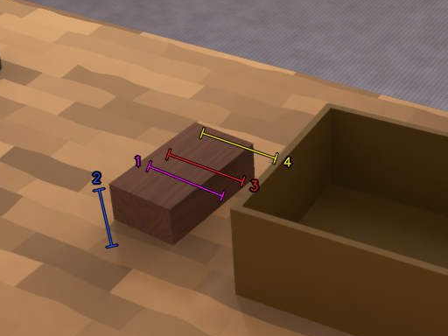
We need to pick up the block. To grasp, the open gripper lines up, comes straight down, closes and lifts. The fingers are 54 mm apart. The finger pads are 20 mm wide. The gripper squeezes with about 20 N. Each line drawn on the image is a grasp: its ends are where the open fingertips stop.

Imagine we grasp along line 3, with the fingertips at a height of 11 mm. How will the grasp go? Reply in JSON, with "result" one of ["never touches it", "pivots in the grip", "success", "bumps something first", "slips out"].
{"result": "success"}
